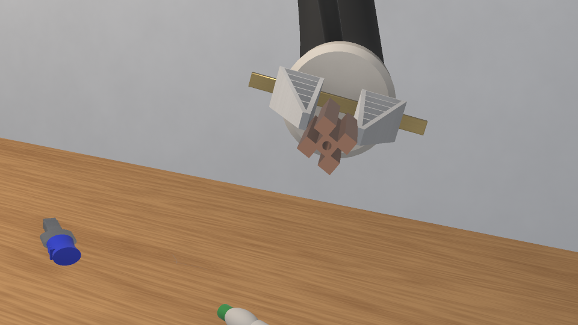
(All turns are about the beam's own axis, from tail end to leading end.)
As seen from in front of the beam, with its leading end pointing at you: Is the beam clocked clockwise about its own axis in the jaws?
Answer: yes
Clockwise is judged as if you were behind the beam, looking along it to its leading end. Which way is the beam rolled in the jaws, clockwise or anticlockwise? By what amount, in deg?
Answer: 23.9 degrees anticlockwise
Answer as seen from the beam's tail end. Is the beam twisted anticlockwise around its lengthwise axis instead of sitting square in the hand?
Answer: yes
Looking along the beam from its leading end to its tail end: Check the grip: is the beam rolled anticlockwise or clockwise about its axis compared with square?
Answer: clockwise
